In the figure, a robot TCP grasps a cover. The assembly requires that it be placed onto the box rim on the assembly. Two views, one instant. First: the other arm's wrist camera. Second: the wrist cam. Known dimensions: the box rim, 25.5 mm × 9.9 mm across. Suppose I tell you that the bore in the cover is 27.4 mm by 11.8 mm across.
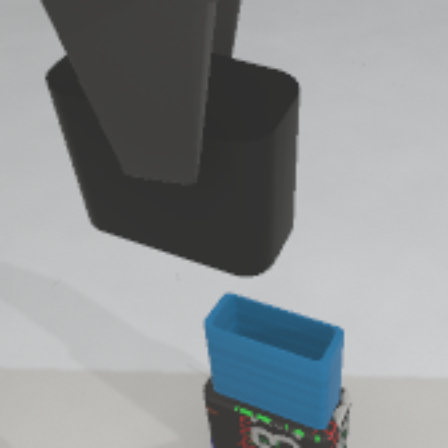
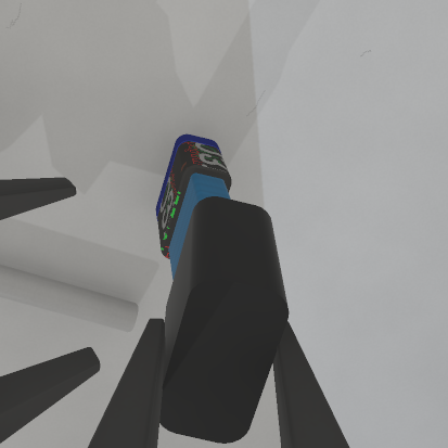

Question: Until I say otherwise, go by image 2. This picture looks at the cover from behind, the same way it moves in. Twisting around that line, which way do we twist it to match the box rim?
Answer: Clockwise.
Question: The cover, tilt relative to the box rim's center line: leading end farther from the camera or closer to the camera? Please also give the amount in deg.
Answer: 2° closer
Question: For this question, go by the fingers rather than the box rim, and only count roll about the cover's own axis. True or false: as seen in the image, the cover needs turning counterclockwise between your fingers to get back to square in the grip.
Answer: True
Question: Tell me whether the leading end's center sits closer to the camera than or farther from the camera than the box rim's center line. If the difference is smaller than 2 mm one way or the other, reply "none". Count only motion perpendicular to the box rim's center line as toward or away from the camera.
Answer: Closer
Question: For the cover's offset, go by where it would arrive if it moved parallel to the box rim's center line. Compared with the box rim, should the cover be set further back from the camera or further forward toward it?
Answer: Further back
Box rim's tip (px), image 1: (273, 327)
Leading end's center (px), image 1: (191, 219)
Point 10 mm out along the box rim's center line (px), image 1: (271, 288)
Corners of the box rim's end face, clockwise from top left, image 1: (225, 291), (346, 329), (327, 367), (200, 325)
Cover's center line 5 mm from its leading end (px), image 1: (188, 196)
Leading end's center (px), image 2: (217, 267)
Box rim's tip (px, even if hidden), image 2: (205, 255)
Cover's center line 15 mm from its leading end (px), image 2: (218, 318)
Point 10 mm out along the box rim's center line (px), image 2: (211, 278)
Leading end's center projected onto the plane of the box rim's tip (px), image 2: (202, 209)
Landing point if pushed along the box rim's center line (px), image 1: (207, 324)
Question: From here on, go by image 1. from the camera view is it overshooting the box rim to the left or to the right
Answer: to the left
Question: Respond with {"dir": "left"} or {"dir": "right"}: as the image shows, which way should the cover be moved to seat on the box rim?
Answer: {"dir": "right"}
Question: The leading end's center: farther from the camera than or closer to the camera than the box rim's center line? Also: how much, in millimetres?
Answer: 2.3 mm farther
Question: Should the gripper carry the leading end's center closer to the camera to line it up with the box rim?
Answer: Yes
